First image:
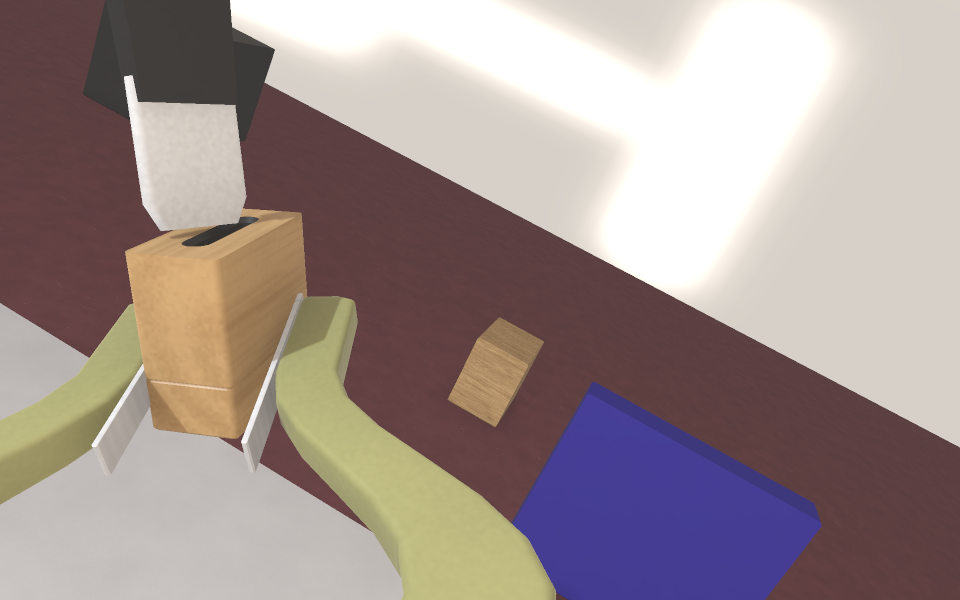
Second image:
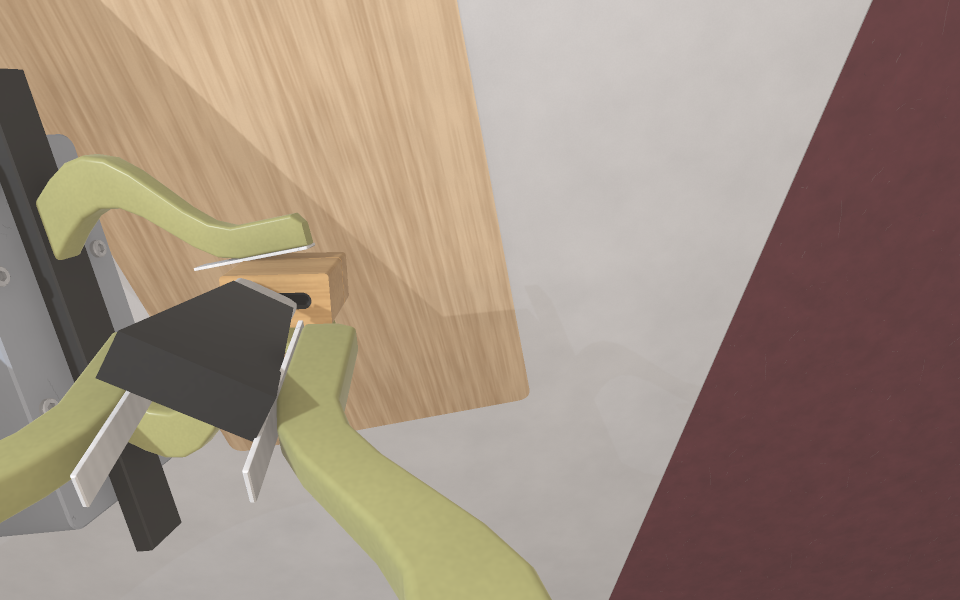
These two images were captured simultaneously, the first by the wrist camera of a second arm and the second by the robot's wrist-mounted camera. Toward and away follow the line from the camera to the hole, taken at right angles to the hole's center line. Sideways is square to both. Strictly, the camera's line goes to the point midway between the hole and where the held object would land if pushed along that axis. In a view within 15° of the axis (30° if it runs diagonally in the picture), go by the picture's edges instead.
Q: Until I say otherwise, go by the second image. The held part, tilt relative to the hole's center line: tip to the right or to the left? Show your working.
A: Tip at (268, 292)
50 mm back along its center line: (230, 337)
If it were straight, that would be at (179, 377)
The difference has a component of 52.9 px to the right
At about 6.65 px/mm, that's 52.9 / 6.65 = 8.0 mm
Its rear end leans asin(8.0 / 50) = 9° that way, so its tip points to the left
Answer: left
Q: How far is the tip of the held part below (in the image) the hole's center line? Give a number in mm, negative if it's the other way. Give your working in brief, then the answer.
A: Tip at (268, 292), hole at (276, 301)
Gap along the axis ≈ 0.7 mm
Pushed straight in, it lands at (269, 291)
Its miss has a component of 9.7 px toward the top of the picture
Scale that way ≈ 4.37 px/mm
Offset = 9.7 / 4.37 = 2.2 mm
Answer: -2.2
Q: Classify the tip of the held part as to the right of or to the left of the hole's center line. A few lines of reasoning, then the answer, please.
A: Tip at (268, 292), hole at (276, 301)
Gap along the axis ≈ 0.7 mm
Pushed straight in, it lands at (269, 291)
Its miss has a component of 6.2 px to the left
Scale that way ≈ 4.54 px/mm
Offset = 6.2 / 4.54 = 1.4 mm
Answer: left
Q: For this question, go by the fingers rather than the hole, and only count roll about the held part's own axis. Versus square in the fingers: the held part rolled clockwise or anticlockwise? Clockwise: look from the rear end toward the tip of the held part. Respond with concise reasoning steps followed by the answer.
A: Across its tip, its midline runs from (246, 282) to (290, 302)
Square in the fingers, that would run from (243, 293) to (292, 291)
So it's rolled about 29° clockwise
Answer: clockwise
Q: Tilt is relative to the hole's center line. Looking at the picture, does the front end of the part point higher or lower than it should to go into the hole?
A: lower
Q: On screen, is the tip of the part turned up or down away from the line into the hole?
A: down
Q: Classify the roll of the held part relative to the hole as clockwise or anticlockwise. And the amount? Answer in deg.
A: 29 deg clockwise
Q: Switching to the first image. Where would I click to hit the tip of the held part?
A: (200, 226)
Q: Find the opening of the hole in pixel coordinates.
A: (222, 230)
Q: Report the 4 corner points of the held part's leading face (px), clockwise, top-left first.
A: (158, 230), (233, 222), (239, 222), (165, 230)
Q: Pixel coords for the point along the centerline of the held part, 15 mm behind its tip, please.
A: (184, 107)
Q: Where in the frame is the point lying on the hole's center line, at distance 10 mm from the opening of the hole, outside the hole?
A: (214, 153)
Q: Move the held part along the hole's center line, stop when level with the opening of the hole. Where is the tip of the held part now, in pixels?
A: (201, 231)
